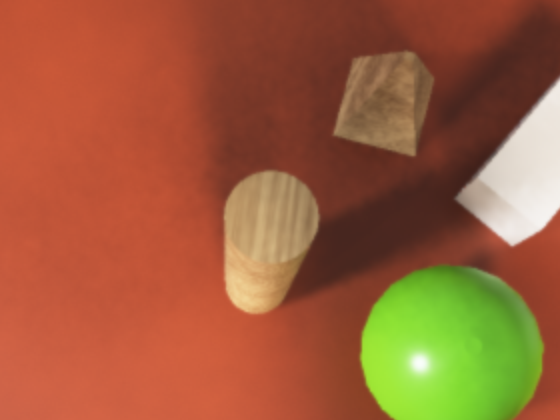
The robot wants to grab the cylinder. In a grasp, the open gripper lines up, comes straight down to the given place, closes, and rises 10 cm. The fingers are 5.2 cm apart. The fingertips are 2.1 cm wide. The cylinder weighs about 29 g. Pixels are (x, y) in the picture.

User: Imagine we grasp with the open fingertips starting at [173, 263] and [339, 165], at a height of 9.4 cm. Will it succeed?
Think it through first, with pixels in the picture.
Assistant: Way in: clear.
The fingers overlap it by 2.1 cm from their tips.
Width at the pads: 2.1 cm
Once gripped, the pads press on it about 10° from head-on.
Weight: about 29 g
Center of mass: [262, 256], 0.5 cm horizontally from the middle of where it's gripped
The pads can hold that.
Answer: Yes
